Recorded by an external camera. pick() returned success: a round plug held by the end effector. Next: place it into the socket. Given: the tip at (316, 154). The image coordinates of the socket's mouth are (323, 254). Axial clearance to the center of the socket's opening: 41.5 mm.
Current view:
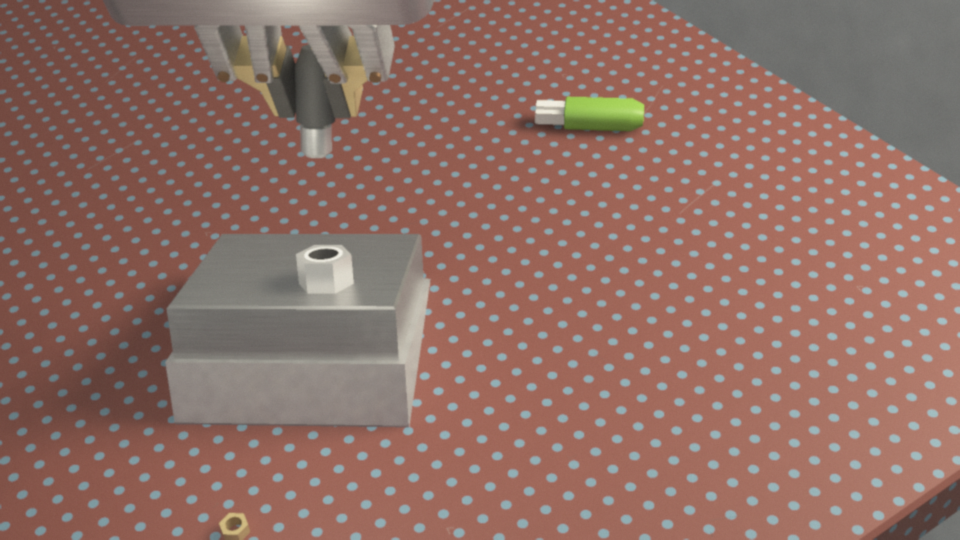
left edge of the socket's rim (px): (308, 255)
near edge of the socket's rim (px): (324, 259)
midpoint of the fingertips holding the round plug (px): (318, 101)
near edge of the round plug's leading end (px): (316, 158)
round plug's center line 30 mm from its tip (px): (315, 80)
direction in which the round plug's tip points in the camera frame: [-0.04, 0.91, 0.41]
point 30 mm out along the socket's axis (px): (317, 184)
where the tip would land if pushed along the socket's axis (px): (325, 252)

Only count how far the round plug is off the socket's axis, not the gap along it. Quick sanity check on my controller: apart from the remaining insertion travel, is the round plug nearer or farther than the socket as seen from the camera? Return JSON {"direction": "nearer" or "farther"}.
{"direction": "farther"}

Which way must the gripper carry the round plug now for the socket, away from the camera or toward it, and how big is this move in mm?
Toward the camera, 1.9 mm.

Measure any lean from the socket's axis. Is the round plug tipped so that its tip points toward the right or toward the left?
Its tip points toward the left.

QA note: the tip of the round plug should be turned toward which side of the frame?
Right

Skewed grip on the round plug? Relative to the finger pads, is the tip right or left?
left
